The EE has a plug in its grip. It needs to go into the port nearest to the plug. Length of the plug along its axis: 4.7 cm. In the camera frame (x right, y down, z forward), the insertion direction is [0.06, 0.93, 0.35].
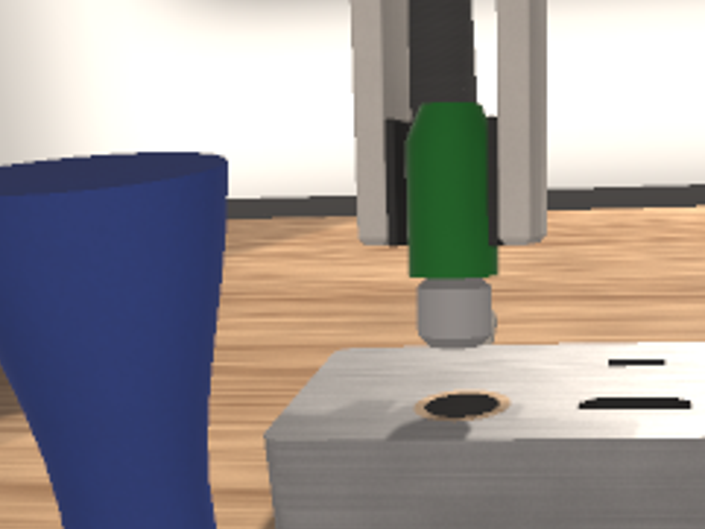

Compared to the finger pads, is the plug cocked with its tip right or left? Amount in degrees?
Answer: 0 degrees

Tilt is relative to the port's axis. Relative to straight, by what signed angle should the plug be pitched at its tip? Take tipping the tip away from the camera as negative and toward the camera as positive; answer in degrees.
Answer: -9°

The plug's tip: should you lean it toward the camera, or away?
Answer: away

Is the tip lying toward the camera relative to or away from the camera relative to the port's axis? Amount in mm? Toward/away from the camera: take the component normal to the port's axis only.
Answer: 2.0 mm away

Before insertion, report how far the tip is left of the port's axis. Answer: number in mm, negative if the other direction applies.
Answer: 0.6

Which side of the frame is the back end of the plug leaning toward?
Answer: Right

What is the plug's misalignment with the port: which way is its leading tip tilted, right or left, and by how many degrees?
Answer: Left, 3 degrees
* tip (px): (455, 345)
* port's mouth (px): (462, 405)
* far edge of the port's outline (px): (461, 393)
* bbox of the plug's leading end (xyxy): [429, 342, 480, 348]
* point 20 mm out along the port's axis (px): (455, 309)
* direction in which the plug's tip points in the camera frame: [0.01, 0.98, 0.21]
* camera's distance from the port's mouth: 24.8 cm
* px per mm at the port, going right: 4.9
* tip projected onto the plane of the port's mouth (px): (458, 402)
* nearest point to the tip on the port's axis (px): (458, 348)
